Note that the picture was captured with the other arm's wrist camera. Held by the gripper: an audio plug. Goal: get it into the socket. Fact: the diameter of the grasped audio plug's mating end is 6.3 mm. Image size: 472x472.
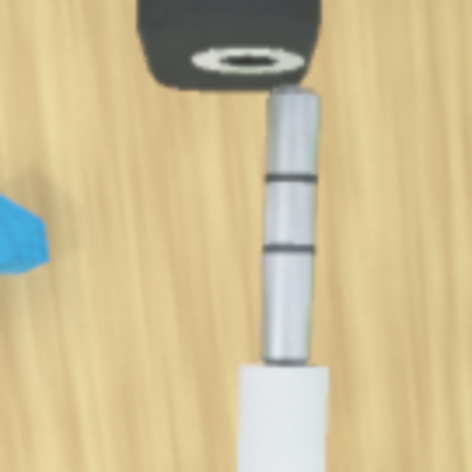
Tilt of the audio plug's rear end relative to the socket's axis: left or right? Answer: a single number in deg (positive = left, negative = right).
1
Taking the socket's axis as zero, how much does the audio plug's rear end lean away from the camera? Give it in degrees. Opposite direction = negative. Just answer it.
0
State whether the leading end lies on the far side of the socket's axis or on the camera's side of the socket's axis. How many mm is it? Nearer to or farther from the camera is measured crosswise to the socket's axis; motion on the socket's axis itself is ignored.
2.3 mm to the far side
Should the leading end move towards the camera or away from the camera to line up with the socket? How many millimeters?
2.3 mm towards
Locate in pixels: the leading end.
[294, 89]
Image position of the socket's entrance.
[248, 61]
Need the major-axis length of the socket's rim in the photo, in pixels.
60
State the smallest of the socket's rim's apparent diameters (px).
13
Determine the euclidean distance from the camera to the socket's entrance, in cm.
15.8 cm
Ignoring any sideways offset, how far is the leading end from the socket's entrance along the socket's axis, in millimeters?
2.4 mm
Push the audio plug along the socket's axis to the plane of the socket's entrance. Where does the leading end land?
[294, 65]
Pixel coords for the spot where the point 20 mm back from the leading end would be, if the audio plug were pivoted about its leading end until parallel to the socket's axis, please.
[289, 277]
